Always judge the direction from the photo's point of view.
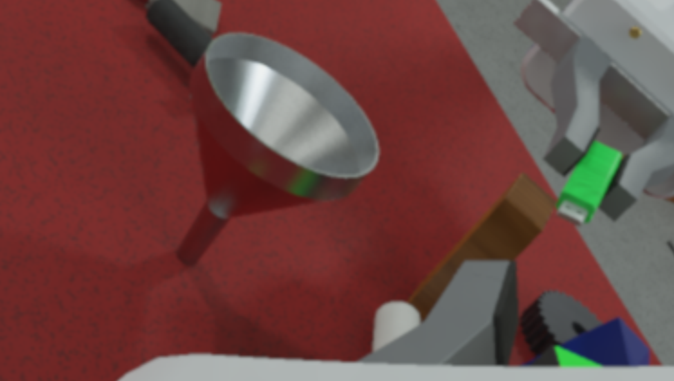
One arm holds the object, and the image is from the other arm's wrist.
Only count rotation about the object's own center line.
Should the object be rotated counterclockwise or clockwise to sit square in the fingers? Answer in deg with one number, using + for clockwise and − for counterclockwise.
18
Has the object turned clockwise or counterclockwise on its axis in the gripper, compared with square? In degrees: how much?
18° counterclockwise
